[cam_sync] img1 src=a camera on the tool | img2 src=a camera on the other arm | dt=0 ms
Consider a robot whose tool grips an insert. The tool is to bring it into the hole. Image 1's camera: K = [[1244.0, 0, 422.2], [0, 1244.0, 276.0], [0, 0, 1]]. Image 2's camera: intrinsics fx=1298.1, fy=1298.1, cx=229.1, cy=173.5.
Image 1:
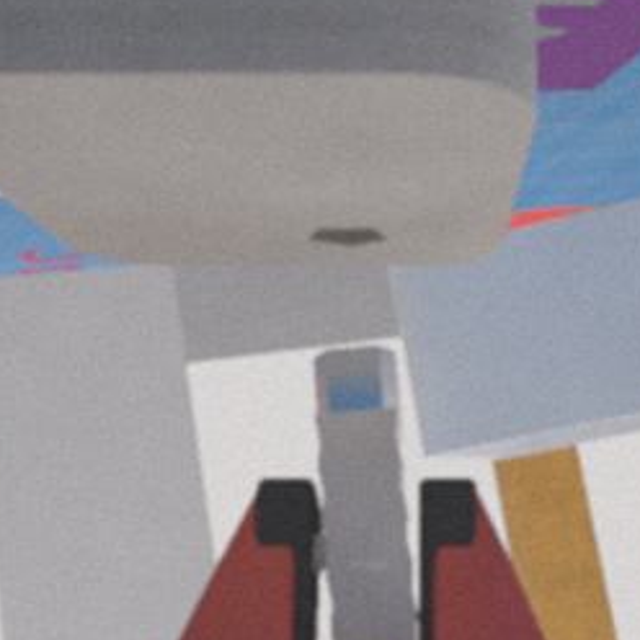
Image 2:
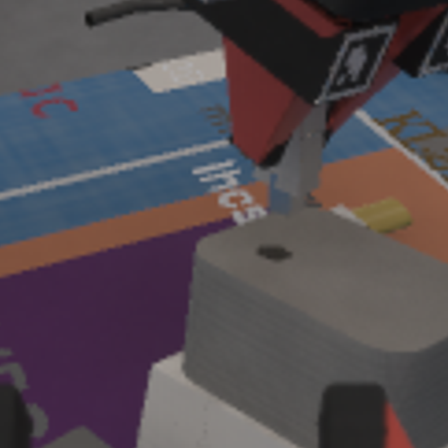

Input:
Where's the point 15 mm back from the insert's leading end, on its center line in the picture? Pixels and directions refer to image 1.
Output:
(366, 508)

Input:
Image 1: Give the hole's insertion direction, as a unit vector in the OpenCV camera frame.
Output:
[0.00, -0.98, 0.20]

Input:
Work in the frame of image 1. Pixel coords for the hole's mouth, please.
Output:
(347, 236)

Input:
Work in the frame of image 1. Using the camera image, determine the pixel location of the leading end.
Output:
(353, 351)

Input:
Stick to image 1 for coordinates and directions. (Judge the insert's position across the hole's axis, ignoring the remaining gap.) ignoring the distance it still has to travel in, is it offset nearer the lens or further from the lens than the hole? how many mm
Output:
nearer the lens, 1.9 mm

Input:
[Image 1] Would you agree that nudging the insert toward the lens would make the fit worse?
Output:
Yes

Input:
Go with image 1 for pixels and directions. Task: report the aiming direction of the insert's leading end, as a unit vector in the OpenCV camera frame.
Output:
[-0.09, -0.98, 0.19]

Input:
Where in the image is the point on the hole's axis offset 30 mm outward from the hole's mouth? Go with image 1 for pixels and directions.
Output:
(343, 542)

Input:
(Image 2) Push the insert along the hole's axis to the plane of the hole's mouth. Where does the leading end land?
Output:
(277, 256)

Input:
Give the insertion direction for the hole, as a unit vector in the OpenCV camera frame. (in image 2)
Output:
[-0.11, 0.92, 0.38]

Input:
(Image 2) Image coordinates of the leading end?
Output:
(284, 207)

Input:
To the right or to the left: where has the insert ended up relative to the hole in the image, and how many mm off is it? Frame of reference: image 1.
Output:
To the right, 0.7 mm

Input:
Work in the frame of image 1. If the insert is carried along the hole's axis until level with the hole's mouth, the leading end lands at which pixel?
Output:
(354, 232)

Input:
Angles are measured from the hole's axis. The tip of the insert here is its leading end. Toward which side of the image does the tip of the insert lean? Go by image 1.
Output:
Left

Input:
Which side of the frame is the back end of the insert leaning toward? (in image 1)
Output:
Right

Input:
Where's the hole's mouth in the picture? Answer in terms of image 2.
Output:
(273, 252)

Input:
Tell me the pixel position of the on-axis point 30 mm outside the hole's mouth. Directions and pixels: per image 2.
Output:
(291, 126)

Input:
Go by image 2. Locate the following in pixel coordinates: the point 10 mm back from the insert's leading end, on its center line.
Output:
(287, 166)

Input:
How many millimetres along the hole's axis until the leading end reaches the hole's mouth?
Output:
11.9 mm

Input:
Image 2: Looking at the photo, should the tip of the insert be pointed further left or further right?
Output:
It should be pointed further left.
